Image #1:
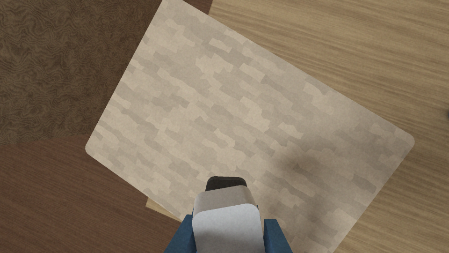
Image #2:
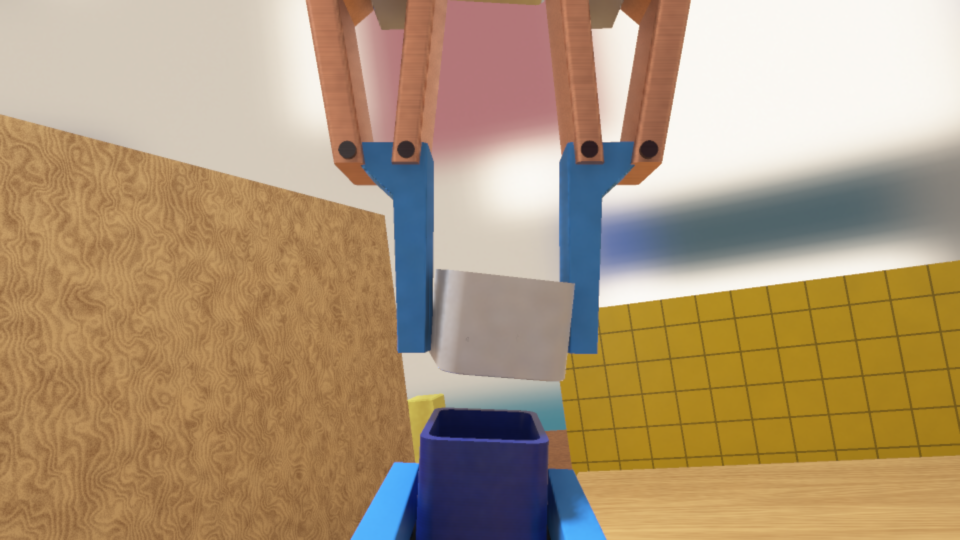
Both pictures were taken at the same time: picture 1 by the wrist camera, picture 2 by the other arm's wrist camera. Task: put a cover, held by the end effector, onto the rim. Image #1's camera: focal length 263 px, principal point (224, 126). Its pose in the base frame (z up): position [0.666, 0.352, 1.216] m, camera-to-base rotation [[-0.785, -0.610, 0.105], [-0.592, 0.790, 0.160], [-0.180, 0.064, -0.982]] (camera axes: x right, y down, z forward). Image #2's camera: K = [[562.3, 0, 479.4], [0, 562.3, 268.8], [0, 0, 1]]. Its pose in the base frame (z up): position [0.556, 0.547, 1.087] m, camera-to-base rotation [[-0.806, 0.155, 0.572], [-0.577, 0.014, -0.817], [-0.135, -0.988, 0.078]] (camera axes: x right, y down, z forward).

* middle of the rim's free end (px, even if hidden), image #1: (225, 237)
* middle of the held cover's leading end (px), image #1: (227, 224)
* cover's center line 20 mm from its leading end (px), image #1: (230, 244)
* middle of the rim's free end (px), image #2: (484, 422)
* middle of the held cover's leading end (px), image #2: (489, 362)
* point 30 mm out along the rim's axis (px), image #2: (488, 301)
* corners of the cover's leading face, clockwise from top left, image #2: (425, 346), (525, 355), (571, 383), (440, 373)
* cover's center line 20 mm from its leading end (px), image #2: (497, 290)
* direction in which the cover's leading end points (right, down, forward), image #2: [-0.11, 0.99, -0.01]
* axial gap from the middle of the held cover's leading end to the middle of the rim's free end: 13.4 mm
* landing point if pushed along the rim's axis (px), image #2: (487, 412)
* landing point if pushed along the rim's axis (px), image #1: (227, 214)

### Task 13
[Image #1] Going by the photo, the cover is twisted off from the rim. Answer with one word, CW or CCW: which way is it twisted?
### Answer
CCW

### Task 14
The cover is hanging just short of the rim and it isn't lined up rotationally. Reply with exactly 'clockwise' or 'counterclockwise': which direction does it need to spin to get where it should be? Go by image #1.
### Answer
clockwise

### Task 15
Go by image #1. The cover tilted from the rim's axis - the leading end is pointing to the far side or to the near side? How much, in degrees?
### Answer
near side, 3°

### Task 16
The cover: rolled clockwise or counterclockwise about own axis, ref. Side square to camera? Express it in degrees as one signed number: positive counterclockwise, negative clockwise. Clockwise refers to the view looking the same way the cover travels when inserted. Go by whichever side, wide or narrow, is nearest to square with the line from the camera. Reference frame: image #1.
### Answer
+1

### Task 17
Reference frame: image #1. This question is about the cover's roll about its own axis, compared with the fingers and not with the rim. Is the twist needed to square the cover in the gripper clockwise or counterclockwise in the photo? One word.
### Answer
clockwise

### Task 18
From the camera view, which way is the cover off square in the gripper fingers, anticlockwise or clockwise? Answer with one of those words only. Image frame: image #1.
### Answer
anticlockwise

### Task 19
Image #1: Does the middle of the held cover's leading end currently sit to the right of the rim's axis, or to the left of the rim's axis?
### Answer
right

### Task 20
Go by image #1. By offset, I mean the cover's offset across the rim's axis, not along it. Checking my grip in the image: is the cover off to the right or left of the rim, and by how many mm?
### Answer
Right, 1.2 mm

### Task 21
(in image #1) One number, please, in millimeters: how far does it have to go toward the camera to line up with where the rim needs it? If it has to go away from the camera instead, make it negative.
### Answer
-14.5 mm

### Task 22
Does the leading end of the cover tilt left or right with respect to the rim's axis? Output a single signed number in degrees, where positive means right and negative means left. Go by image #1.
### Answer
-4

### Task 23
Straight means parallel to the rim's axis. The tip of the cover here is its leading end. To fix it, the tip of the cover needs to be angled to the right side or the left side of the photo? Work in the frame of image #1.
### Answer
It needs to be angled to the right side.
